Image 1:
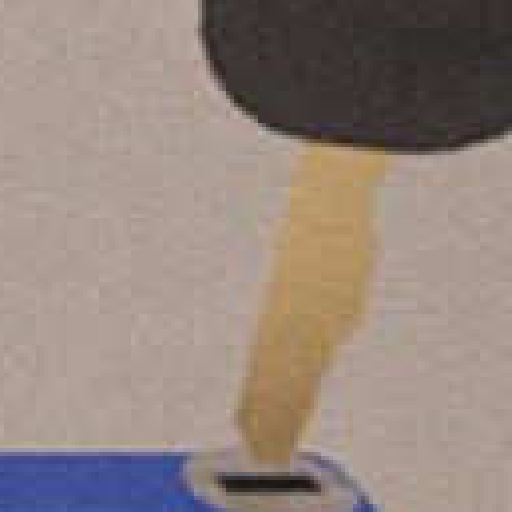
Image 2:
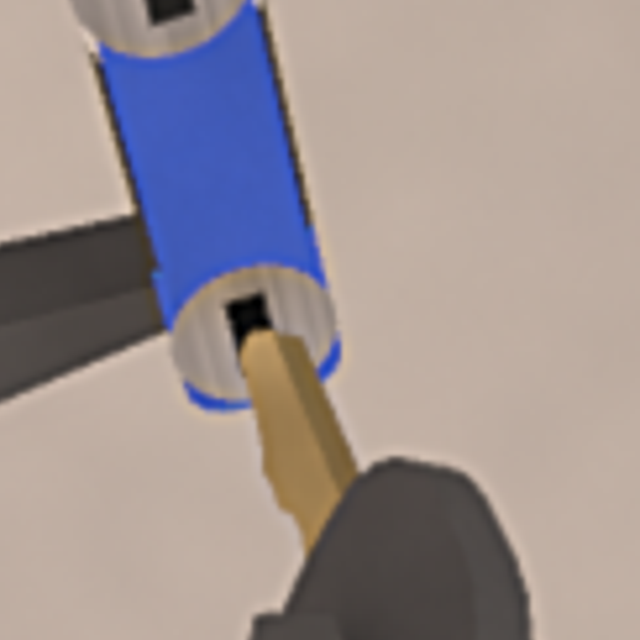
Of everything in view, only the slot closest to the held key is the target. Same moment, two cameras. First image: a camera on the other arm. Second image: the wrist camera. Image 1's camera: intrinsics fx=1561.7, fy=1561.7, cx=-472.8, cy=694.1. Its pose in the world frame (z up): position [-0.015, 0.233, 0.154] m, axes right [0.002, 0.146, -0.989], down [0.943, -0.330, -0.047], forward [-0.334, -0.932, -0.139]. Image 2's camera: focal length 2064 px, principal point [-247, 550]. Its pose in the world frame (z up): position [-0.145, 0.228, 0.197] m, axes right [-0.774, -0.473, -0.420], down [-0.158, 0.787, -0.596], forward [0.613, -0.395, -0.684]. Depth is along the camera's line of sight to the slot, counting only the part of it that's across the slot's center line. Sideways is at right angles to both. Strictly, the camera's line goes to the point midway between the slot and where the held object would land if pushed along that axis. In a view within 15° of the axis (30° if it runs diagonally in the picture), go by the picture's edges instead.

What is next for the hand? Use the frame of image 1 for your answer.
Roll the held key 34° counterclockwise, as seen from its rear end. Then slide it straight in.
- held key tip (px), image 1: [275, 461]
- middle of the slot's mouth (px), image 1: [269, 484]
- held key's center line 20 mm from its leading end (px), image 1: [344, 206]
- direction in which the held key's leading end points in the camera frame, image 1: [0.02, 0.83, 0.55]
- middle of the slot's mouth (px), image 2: [253, 334]
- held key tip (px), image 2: [259, 349]
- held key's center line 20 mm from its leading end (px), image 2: [323, 507]
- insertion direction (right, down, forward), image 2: [-0.01, -0.66, 0.75]
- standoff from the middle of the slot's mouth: 2.0 mm
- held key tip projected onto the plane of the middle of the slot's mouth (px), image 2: [254, 333]
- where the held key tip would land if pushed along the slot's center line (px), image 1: [268, 484]
